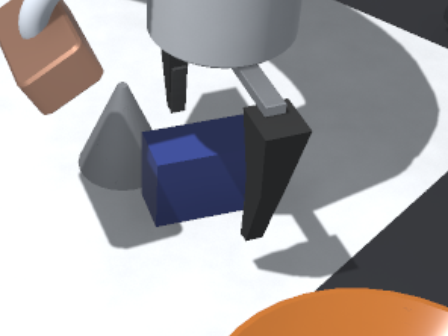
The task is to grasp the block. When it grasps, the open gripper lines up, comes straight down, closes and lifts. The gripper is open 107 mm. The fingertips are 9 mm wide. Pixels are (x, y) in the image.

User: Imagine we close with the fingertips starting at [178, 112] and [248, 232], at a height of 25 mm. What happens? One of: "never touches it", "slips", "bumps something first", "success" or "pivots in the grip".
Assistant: success
